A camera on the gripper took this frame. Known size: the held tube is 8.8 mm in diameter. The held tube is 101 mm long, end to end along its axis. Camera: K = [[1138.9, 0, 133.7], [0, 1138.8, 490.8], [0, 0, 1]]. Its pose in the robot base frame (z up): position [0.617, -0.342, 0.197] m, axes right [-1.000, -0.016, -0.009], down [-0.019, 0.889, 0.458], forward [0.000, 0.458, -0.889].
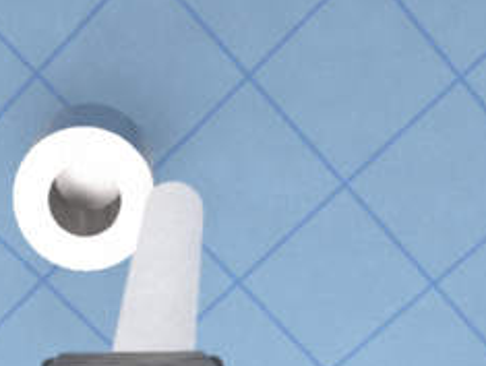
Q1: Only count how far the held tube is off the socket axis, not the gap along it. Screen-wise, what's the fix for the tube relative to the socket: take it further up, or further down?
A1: Take it further up on the screen.
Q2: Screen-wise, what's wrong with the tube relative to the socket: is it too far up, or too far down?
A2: It's too far down on the screen.
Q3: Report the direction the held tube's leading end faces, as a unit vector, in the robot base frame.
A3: [-0.06, -0.07, -1.00]
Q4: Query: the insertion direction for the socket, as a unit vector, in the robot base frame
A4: [0.00, 0.00, -1.00]
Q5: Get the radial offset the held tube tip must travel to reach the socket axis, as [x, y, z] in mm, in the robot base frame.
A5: [12.8, -1.0, 0.0]
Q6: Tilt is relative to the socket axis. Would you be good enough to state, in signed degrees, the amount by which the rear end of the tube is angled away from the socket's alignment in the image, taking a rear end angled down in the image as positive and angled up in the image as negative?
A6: +4°
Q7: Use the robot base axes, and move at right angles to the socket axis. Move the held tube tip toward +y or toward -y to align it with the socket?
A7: -y
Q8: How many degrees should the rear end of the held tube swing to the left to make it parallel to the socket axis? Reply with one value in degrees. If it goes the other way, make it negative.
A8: -4
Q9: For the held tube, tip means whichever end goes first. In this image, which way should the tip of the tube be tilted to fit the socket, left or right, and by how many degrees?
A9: Left, 4 degrees
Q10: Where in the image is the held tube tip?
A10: (173, 211)
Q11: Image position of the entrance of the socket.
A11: (84, 200)
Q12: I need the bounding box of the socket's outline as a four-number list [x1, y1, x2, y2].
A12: [46, 162, 122, 238]
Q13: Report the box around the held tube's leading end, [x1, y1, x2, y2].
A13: [142, 181, 203, 240]
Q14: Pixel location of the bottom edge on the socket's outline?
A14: (85, 238)
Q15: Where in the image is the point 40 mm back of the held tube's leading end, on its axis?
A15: (157, 321)
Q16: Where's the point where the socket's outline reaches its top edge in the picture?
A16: (83, 161)
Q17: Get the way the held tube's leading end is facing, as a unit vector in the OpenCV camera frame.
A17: [0.07, -0.52, 0.85]
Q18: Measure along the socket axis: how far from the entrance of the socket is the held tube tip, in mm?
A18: Unclear from nearly end-on: probably 0 to 7 mm. A side view would settle it.
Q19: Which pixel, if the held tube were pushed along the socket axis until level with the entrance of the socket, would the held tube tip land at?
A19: (172, 209)
